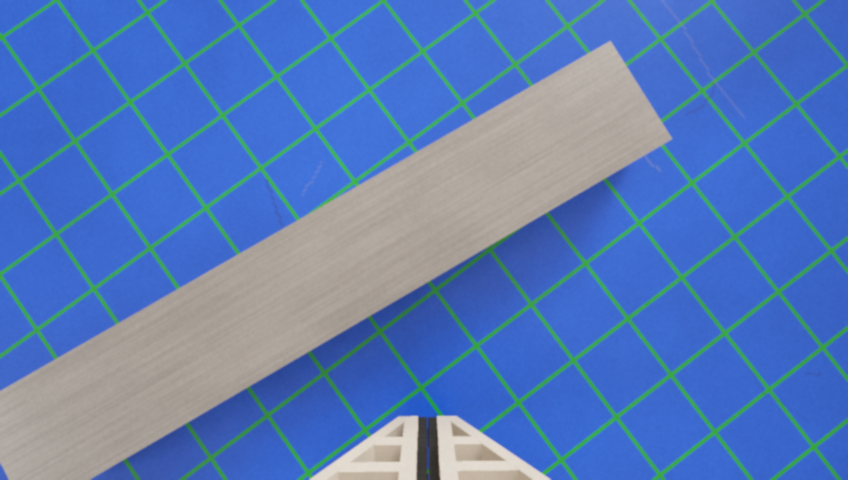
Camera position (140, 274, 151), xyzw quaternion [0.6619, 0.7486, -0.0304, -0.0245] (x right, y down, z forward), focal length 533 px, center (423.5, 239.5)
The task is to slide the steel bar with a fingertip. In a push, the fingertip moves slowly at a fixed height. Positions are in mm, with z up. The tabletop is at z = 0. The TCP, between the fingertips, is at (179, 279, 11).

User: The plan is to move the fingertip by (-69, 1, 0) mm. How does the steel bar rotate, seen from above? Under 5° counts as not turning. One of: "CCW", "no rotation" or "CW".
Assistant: CCW
